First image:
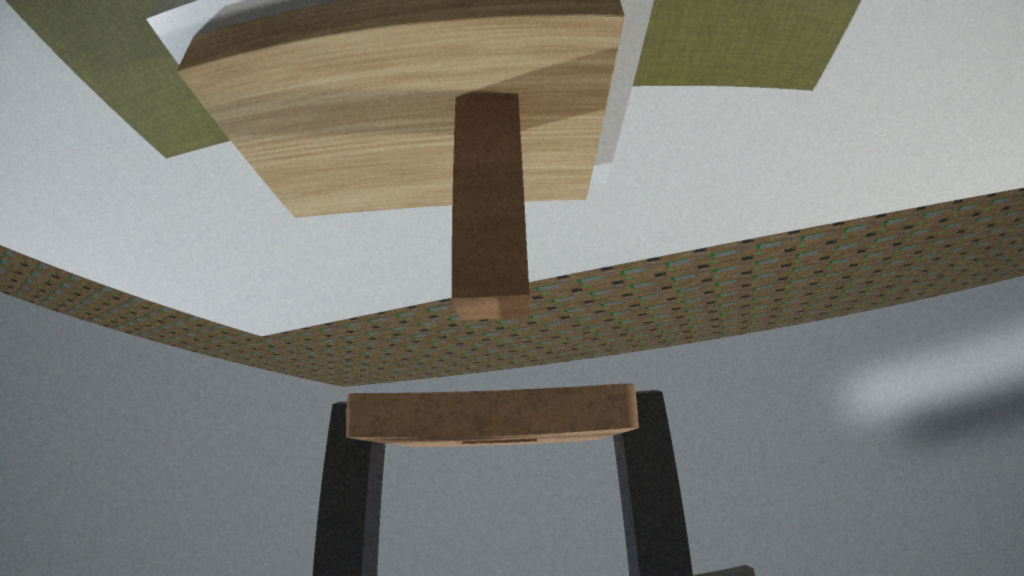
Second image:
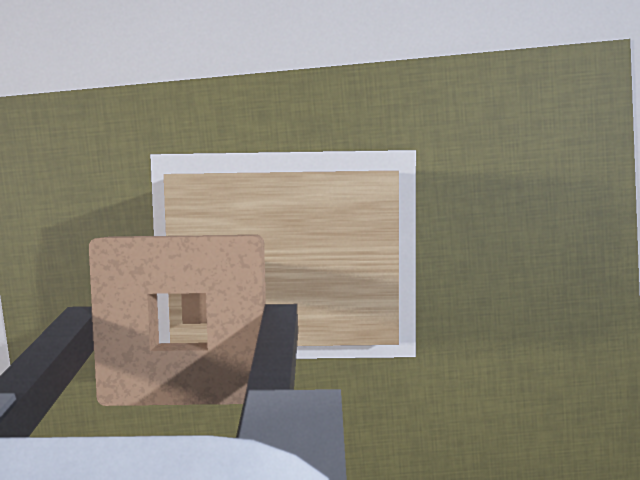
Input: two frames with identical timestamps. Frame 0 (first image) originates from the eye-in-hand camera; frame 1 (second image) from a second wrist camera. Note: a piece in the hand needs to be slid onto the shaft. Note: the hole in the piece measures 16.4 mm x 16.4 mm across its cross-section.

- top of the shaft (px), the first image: [492, 308]
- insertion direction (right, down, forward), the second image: [0.00, -0.07, 1.00]
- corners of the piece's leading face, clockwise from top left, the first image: [343, 392], [637, 382], [595, 411], [408, 418]
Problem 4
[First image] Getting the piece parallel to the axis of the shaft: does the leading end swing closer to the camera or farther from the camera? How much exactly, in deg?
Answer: 0 deg
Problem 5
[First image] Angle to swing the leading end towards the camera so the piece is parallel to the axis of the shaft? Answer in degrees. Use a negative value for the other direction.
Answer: 0
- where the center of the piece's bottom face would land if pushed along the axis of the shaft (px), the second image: [204, 301]
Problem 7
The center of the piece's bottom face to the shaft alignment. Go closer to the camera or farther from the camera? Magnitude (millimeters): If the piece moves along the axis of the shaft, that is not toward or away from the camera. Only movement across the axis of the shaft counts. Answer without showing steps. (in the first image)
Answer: 0.0 mm
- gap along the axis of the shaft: 21.1 mm
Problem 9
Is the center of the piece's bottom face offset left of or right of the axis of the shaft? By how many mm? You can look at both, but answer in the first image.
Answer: right, 0.1 mm
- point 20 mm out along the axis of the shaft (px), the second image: [186, 315]
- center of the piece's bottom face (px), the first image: [496, 406]
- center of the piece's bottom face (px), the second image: [185, 315]
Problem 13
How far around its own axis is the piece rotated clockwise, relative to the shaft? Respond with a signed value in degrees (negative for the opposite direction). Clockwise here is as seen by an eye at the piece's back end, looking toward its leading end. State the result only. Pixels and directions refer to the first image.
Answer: 0
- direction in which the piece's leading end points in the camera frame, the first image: [-0.04, -0.94, 0.33]
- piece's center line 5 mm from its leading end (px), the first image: [497, 430]
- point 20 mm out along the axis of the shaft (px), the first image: [495, 401]
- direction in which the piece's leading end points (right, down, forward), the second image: [0.00, -0.07, 1.00]
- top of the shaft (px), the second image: [204, 301]
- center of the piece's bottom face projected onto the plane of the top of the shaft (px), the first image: [493, 308]
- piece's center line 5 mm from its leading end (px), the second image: [180, 320]
